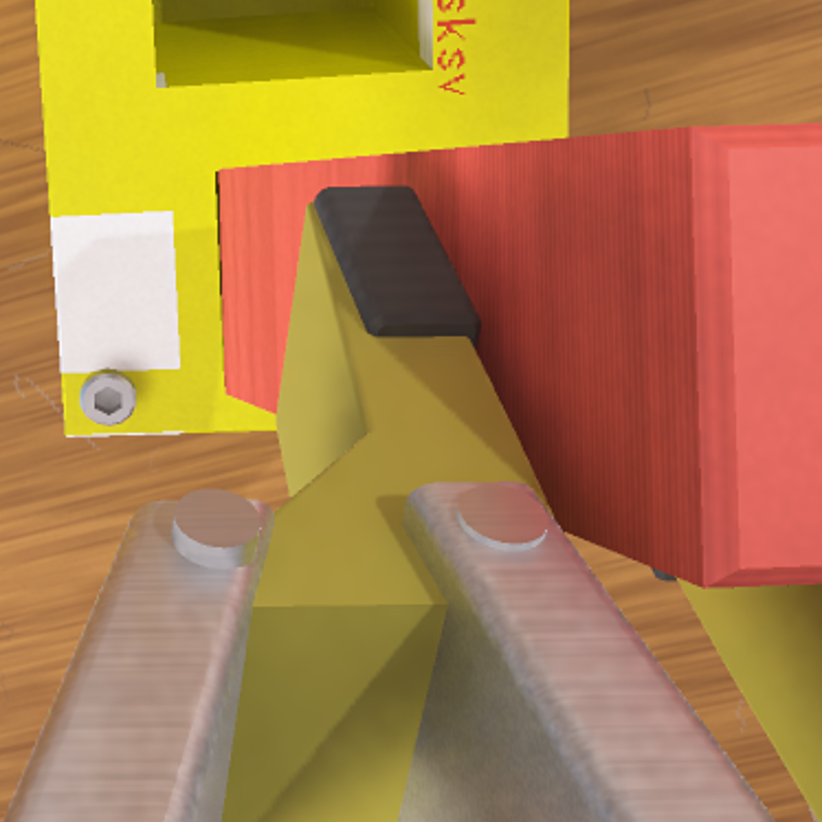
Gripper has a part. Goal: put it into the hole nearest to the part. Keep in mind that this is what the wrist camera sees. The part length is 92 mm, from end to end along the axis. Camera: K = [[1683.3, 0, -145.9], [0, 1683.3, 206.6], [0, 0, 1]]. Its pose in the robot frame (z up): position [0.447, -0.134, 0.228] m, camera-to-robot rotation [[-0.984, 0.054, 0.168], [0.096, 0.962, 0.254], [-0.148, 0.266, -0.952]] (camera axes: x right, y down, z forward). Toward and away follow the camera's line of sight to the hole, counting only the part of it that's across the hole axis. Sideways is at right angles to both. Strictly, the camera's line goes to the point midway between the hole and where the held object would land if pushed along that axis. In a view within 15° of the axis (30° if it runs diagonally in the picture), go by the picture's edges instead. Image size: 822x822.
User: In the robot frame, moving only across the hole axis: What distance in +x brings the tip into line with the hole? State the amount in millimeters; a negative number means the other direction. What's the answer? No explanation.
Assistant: -3

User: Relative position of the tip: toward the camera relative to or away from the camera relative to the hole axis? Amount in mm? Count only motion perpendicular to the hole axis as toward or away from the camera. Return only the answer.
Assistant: 7 mm toward

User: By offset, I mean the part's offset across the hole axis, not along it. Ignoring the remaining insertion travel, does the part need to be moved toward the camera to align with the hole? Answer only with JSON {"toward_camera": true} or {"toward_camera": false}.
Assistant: {"toward_camera": false}

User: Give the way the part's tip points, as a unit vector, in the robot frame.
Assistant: [0.22, 0.25, -0.94]

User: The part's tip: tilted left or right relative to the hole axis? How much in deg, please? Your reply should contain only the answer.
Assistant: 16° left

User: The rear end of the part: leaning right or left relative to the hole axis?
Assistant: right

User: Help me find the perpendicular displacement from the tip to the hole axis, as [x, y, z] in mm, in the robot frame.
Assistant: [-2.9, 6.6, 0.0]

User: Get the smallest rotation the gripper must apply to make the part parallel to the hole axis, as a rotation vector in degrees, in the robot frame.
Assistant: [-15, 13, 0]

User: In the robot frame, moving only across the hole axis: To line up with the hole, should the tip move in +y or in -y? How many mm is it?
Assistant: 7 mm +y

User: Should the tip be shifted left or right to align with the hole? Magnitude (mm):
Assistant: 1 mm right

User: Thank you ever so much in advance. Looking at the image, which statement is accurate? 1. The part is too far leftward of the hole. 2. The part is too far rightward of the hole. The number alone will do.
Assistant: 1

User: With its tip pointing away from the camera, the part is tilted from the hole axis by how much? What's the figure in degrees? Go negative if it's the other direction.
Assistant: +11

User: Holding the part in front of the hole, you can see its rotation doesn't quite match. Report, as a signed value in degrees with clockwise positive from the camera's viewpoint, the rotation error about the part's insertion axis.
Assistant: +3 degrees

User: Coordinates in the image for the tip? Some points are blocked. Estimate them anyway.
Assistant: (289, 278)

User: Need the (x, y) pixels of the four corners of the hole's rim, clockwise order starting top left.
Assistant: (214, 171), (377, 162), (381, 381), (224, 386)

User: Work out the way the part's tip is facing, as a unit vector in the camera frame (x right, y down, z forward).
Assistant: [-0.05, 0.00, 1.00]

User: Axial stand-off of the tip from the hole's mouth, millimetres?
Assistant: 20 mm

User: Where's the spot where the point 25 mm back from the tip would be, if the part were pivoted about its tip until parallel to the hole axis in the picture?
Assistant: (316, 363)

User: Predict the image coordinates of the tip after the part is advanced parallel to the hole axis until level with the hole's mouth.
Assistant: (271, 224)
